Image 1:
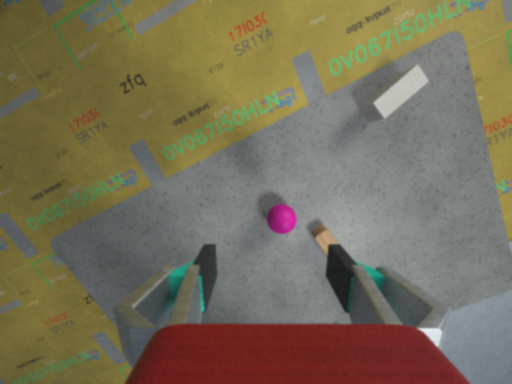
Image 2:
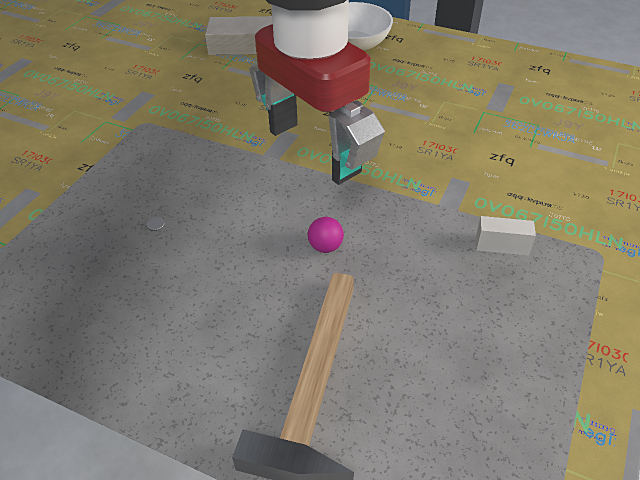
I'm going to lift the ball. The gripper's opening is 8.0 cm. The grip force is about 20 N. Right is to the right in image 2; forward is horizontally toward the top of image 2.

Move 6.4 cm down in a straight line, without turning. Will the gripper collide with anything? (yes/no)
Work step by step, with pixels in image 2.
Path of the gripper's tip: (314, 151) to (315, 204)
Height above the table: 10.8 cm to 4.3 cm
Nothing is in the way.
Answer: no
